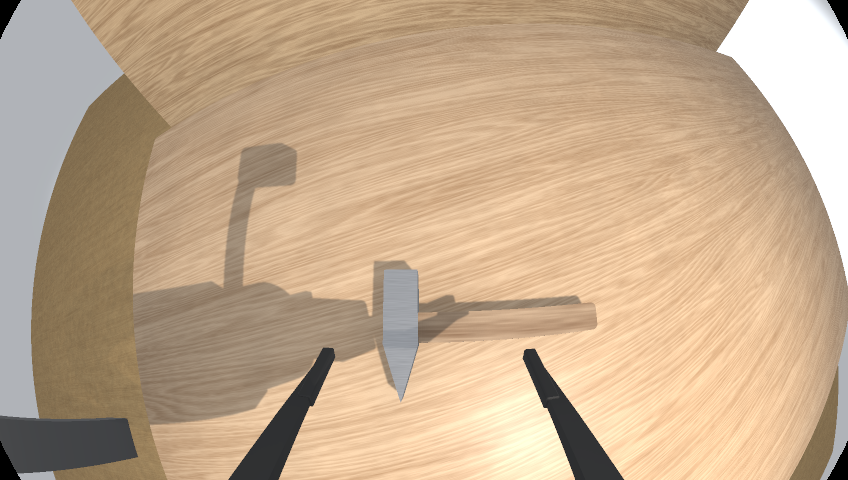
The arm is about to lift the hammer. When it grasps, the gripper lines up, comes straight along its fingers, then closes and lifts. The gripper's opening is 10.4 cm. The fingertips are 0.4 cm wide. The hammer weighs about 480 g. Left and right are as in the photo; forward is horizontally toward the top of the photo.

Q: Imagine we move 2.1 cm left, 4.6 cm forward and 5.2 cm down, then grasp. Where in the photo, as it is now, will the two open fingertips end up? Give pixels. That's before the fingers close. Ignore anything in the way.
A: [332, 288] and [470, 290]

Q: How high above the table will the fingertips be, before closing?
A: 3.5 cm

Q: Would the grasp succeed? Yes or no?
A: No

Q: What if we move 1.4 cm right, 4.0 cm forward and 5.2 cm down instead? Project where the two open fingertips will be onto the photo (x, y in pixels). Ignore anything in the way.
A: [377, 298] and [516, 297]

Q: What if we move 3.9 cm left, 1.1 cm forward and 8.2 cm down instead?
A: [322, 335] and [444, 340]

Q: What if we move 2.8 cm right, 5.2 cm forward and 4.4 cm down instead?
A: [395, 280] and [536, 279]

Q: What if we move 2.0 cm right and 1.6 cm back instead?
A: [369, 383] and [556, 377]

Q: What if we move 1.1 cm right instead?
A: [353, 354] and [541, 352]

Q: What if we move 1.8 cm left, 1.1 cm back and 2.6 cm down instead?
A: [321, 366] and [483, 371]

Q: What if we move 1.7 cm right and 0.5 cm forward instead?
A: [364, 346] and [550, 343]

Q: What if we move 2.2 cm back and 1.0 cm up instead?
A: [328, 394] and [529, 395]
